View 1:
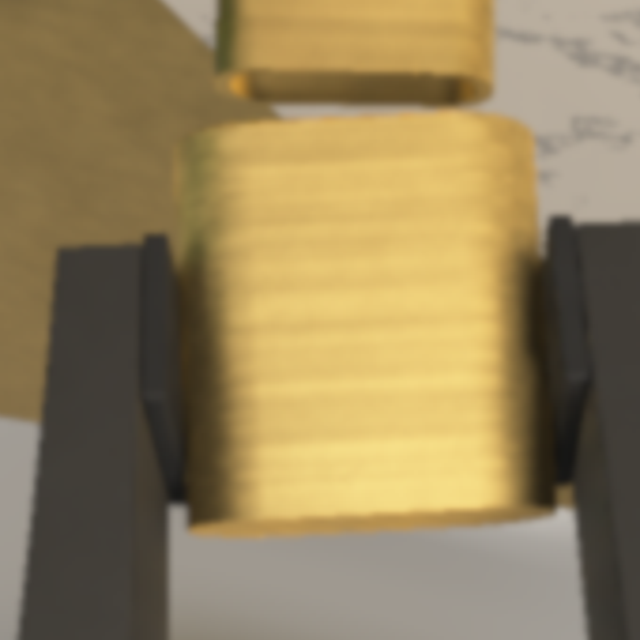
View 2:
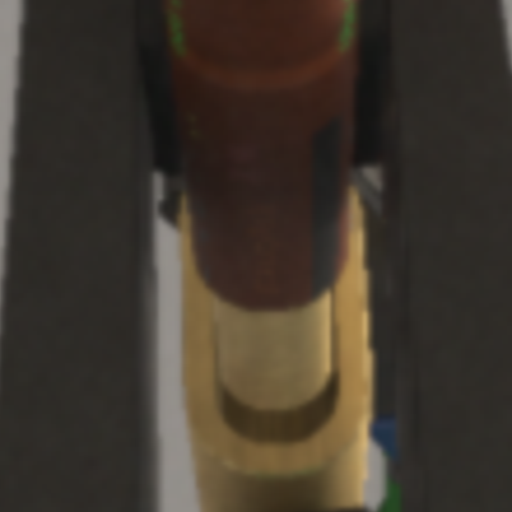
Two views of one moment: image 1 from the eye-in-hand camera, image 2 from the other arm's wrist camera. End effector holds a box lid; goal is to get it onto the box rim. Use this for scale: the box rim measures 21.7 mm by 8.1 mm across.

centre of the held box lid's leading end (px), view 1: (353, 145)
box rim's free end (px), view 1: (353, 89)
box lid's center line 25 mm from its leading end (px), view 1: (369, 466)
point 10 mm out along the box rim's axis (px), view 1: (350, 215)
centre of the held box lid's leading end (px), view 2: (273, 301)
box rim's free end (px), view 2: (271, 275)
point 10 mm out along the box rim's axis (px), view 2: (273, 333)
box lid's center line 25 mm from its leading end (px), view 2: (277, 410)
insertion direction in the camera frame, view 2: [-0.03, -0.49, -0.87]
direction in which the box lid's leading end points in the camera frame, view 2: [-0.02, -0.42, -0.91]
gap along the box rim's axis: 4 mm
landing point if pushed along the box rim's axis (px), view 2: (272, 275)
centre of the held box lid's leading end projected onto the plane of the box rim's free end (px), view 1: (354, 88)

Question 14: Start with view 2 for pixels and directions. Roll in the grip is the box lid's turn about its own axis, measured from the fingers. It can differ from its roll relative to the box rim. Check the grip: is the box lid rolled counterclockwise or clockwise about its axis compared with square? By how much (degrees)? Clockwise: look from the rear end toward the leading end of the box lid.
0°

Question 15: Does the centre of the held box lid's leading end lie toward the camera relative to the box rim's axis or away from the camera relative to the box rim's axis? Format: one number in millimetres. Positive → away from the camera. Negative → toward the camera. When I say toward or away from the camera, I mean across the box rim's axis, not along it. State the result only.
0

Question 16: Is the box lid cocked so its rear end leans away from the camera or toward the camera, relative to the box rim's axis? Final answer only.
away

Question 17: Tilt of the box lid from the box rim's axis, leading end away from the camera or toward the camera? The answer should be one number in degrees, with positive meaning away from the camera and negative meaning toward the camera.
-4
